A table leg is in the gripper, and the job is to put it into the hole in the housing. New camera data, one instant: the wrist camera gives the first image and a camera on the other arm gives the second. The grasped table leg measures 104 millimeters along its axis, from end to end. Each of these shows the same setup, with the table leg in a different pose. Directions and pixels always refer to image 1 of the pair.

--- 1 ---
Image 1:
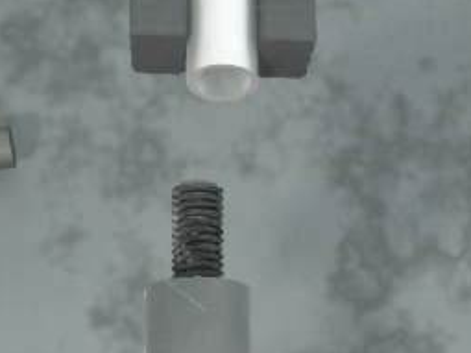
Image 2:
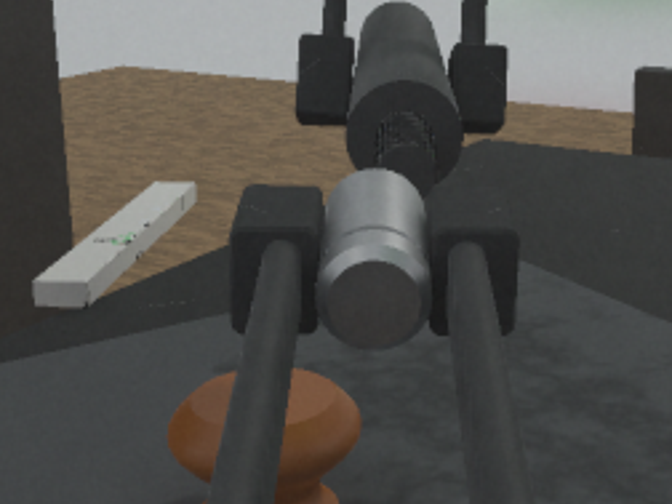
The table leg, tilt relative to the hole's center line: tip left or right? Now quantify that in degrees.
0°
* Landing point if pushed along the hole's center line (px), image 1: [196, 85]

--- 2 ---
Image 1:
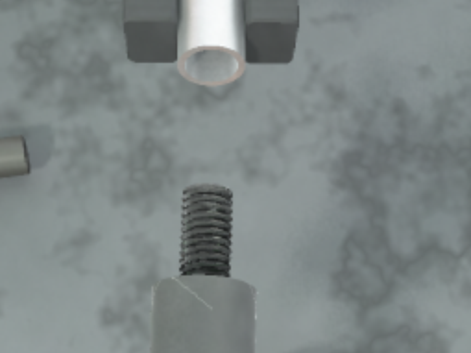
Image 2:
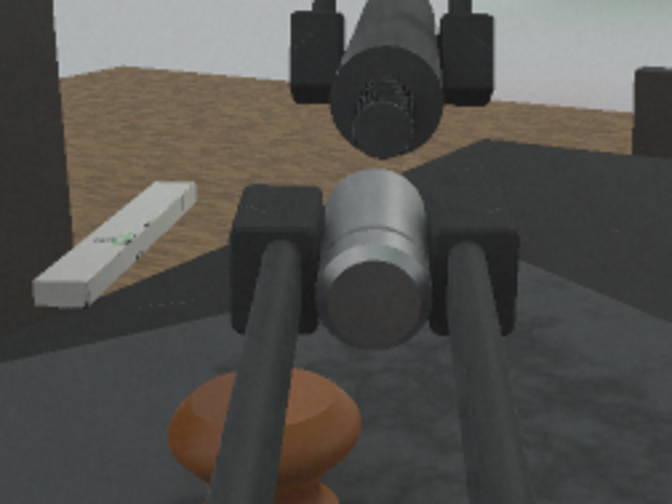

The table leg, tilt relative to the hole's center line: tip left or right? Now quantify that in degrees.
Right, 2°
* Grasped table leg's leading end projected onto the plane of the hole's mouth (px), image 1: [206, 56]

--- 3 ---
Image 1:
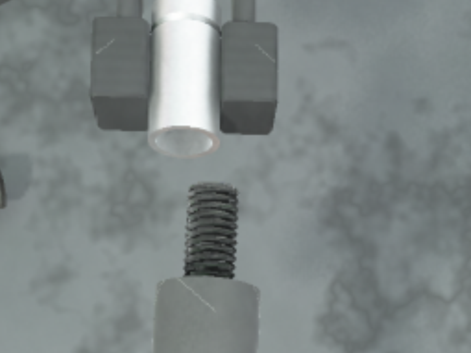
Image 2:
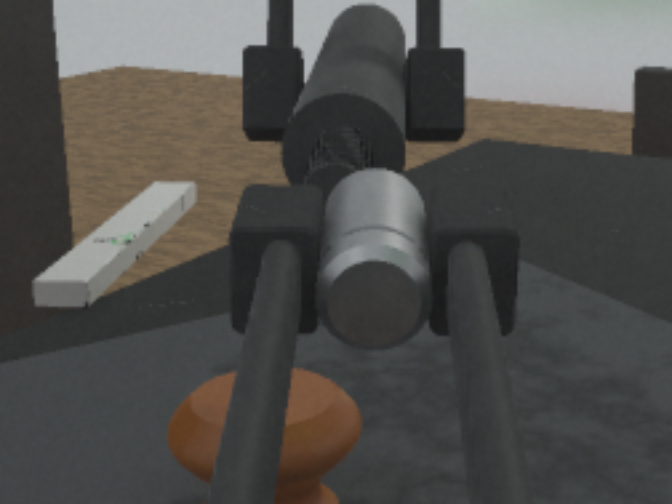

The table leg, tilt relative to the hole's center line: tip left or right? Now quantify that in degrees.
Right, 2°
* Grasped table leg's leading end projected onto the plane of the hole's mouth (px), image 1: [214, 144]

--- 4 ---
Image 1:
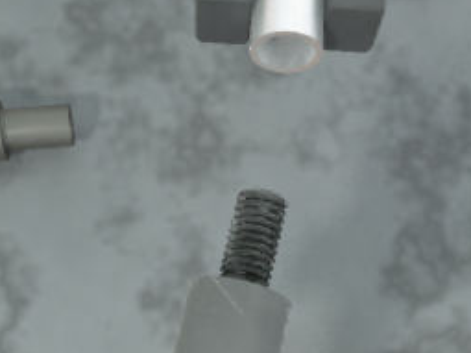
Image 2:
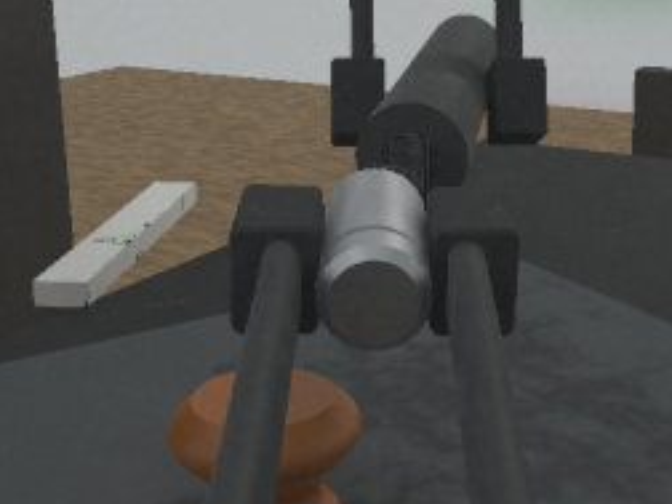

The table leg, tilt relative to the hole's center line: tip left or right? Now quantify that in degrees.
Right, 10°
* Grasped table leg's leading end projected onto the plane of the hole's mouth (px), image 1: [268, 70]

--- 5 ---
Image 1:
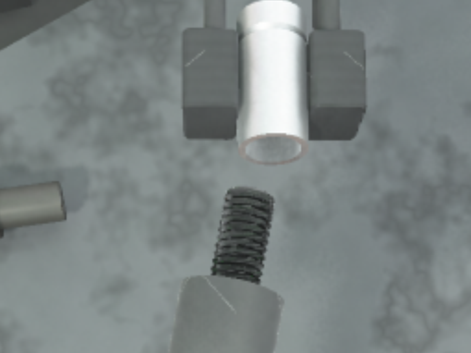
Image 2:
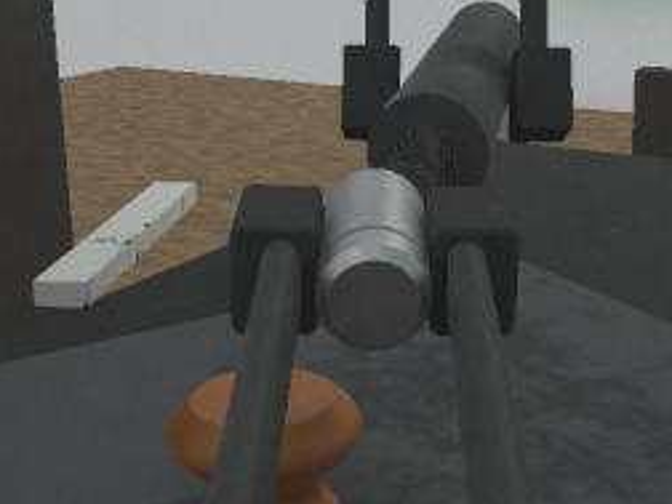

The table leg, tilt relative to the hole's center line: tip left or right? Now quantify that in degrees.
Right, 11°
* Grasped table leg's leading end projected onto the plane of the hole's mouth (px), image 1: [249, 150]
